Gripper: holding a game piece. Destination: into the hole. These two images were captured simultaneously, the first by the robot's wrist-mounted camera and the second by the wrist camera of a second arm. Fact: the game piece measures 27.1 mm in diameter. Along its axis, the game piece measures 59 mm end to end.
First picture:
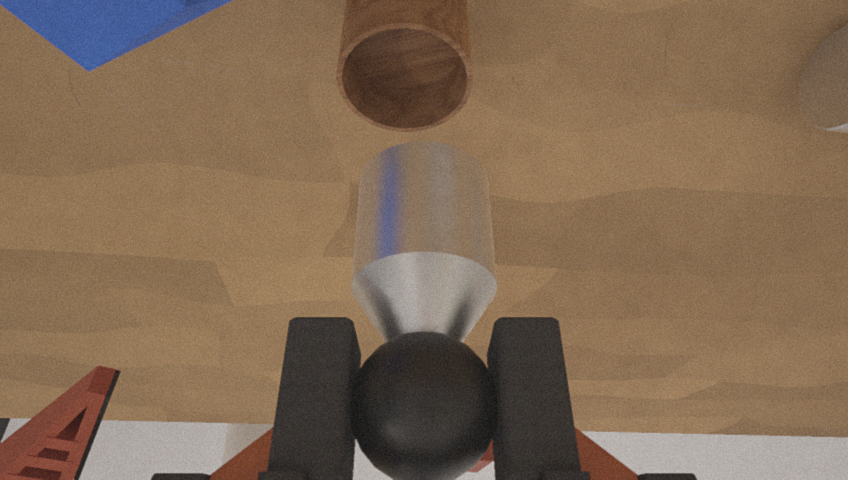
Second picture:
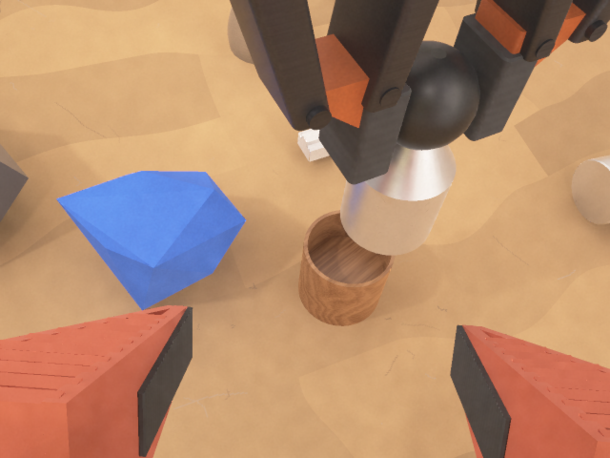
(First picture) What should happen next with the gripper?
Shift the game piece 4 mm to the left and 7 mm toward the viewer. Then slide it straight in.
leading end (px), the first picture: (424, 184)
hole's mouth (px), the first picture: (404, 82)
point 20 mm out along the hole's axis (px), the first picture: (402, 148)
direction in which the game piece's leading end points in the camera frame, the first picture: [0.00, -0.83, 0.56]
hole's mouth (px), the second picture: (349, 246)
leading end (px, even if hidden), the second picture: (385, 217)
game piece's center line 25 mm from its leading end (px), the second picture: (403, 161)
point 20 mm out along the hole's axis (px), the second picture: (358, 211)
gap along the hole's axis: 24 mm
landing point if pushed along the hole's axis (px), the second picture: (371, 259)
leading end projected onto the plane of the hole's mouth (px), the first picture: (424, 107)
